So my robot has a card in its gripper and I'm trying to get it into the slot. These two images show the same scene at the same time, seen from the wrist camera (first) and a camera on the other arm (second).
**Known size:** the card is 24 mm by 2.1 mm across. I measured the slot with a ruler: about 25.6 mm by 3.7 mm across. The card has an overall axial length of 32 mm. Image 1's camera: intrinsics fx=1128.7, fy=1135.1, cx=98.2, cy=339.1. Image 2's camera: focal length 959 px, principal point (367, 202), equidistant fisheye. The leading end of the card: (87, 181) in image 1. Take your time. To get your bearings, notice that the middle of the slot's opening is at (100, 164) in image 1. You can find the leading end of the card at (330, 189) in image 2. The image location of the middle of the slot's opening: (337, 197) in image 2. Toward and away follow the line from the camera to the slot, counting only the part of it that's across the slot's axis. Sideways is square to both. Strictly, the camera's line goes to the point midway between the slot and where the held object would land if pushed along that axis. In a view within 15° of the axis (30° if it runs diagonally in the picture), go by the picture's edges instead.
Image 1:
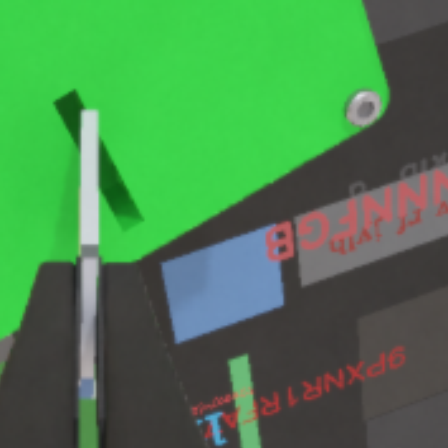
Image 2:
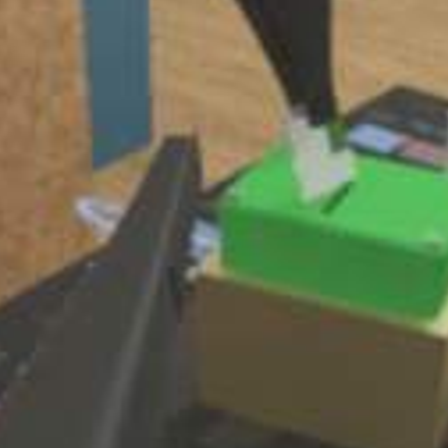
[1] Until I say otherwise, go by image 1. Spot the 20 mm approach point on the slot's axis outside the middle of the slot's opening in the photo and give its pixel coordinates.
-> (144, 232)
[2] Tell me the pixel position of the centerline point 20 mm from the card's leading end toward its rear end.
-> (87, 270)
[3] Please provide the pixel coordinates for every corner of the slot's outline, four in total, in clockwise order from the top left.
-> (52, 102), (75, 88), (144, 220), (123, 232)
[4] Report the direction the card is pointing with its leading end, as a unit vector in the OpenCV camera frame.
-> [-0.01, -0.69, 0.73]
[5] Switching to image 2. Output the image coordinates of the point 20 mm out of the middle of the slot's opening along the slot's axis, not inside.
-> (340, 146)
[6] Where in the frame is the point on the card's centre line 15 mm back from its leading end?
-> (320, 150)
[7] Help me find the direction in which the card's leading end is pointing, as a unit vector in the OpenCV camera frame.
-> [0.22, 0.90, 0.36]
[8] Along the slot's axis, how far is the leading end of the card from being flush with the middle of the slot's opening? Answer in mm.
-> 3 mm
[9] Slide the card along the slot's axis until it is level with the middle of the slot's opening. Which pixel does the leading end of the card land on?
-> (330, 195)
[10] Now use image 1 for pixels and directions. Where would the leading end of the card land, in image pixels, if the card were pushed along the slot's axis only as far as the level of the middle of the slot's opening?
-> (82, 173)
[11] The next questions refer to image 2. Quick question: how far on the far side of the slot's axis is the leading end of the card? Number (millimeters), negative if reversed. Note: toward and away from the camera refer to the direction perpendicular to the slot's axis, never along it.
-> 1
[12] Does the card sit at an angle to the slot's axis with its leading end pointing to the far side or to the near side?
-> Near side
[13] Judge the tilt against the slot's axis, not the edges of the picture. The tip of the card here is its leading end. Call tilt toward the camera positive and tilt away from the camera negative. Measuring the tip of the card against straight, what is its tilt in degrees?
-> +7°
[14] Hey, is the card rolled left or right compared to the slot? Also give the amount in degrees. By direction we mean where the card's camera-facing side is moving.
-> Left, 25 degrees
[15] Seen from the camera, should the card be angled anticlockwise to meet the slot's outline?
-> Yes
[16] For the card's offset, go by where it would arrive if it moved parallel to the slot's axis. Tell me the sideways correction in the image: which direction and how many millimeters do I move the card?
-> Right, 3 mm
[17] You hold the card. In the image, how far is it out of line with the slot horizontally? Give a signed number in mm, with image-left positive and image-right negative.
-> +3 mm
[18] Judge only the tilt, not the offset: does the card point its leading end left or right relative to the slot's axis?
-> Right
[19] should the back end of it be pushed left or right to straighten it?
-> right
